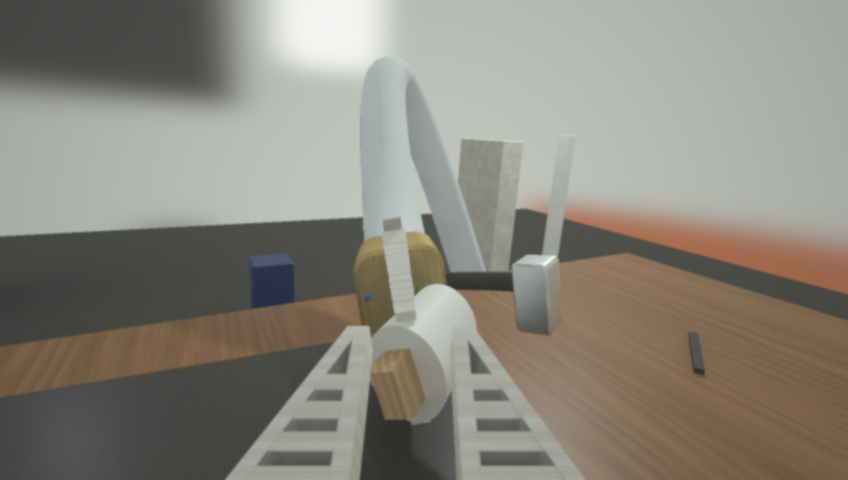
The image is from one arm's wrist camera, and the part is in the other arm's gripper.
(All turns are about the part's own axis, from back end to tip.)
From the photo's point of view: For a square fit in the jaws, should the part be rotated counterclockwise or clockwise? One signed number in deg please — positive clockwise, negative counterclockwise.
9.7
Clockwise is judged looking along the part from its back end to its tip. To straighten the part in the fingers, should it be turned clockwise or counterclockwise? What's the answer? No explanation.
Counterclockwise
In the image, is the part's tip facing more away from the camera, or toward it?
Toward
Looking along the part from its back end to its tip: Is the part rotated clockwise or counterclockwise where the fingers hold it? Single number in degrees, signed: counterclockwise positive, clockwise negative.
-9.7
